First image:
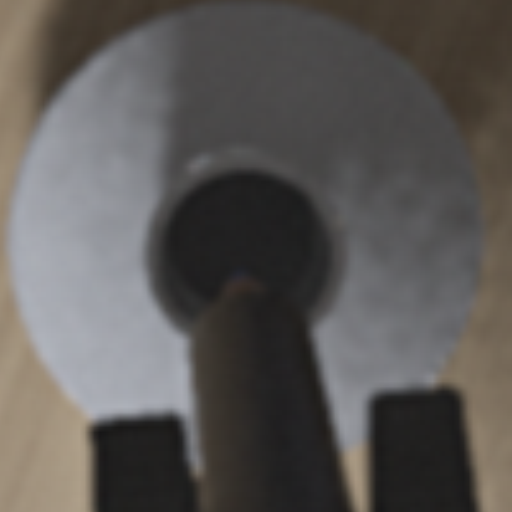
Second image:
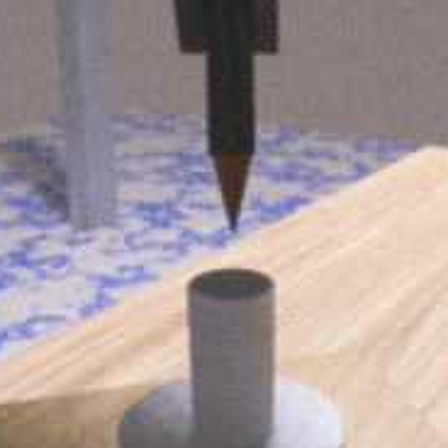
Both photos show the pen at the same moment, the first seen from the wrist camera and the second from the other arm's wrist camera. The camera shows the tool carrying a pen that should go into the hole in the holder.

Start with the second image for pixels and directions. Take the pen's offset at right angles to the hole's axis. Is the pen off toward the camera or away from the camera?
away from the camera
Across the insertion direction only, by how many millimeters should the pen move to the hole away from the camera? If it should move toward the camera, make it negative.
-0.9 mm
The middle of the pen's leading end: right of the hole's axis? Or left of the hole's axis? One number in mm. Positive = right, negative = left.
0.7
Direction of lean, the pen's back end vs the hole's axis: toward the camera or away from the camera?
away
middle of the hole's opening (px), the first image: [245, 256]
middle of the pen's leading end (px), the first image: [240, 277]
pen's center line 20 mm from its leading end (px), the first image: [255, 373]
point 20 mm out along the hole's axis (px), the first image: [249, 274]
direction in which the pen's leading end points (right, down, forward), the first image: [-0.11, -0.44, 0.89]
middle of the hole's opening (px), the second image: [230, 283]
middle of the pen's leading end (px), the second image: [233, 233]
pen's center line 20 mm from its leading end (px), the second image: [231, 133]
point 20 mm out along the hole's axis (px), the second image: [228, 190]
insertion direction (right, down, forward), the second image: [0.02, 0.93, 0.38]
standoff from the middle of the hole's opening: 10.6 mm
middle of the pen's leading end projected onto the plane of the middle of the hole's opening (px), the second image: [234, 281]
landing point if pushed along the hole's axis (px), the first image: [238, 267]
